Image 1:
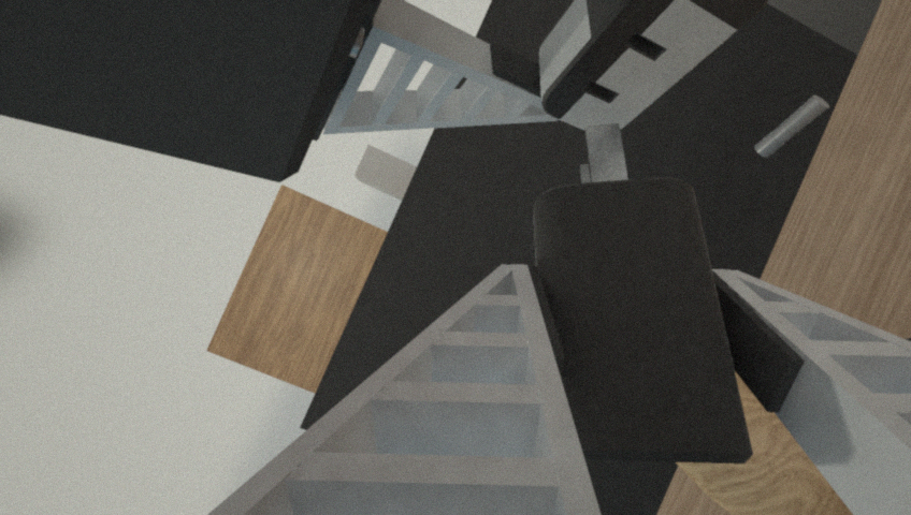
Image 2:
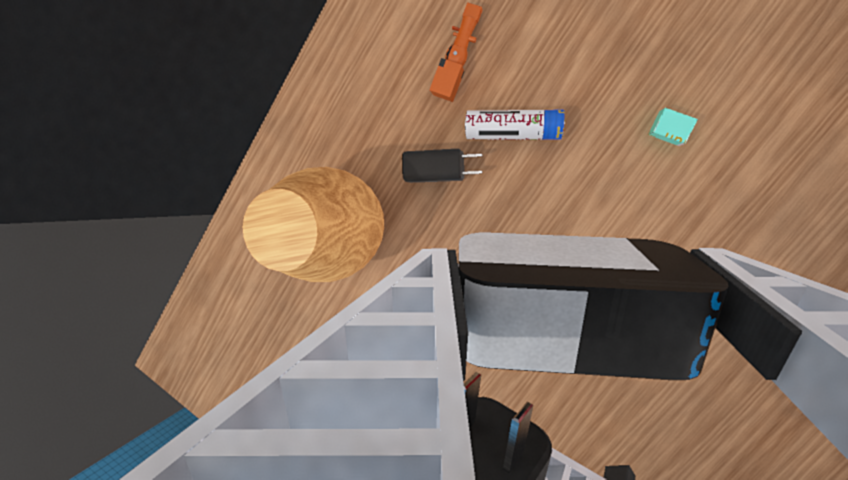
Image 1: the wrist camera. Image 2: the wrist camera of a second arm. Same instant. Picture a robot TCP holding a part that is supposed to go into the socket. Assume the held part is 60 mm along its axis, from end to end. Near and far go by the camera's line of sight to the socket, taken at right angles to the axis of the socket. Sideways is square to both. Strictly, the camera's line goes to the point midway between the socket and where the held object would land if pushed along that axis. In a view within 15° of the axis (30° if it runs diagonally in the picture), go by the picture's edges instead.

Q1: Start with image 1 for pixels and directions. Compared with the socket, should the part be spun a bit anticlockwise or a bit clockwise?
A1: clockwise
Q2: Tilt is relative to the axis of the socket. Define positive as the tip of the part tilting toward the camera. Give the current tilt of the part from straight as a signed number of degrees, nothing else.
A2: 4
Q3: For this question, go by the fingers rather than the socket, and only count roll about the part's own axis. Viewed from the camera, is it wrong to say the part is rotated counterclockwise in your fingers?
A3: No
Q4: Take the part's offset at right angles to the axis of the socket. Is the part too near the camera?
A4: No
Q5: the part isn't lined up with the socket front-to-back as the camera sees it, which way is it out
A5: back, away from the camera
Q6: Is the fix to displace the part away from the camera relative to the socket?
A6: No
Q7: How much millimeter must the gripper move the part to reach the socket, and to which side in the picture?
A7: 6.8 mm to the right
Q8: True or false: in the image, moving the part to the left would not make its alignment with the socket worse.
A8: False
